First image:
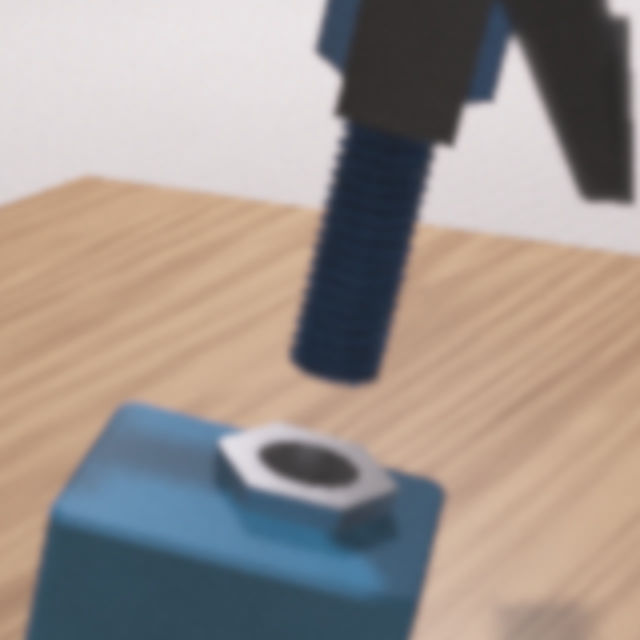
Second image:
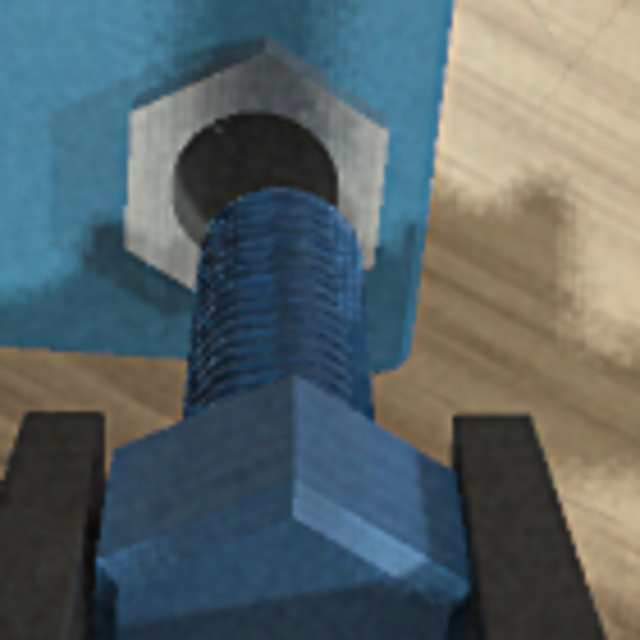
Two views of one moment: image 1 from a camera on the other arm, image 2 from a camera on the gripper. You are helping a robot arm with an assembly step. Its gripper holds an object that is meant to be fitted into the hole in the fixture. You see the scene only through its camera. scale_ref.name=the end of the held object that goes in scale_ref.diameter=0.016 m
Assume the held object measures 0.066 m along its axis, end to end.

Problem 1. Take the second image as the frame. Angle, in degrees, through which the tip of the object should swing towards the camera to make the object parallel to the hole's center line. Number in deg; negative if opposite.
0
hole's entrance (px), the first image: (308, 464)
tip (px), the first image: (333, 367)
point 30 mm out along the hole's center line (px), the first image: (349, 297)
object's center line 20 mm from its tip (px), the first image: (361, 254)
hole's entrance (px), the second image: (254, 190)
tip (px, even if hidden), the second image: (279, 261)
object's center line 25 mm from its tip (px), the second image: (278, 385)
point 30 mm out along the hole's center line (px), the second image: (250, 322)
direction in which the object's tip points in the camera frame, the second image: [-0.01, -0.46, 0.89]
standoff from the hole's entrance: 17 mm
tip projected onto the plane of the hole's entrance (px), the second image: (279, 192)
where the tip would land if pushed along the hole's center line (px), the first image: (311, 457)
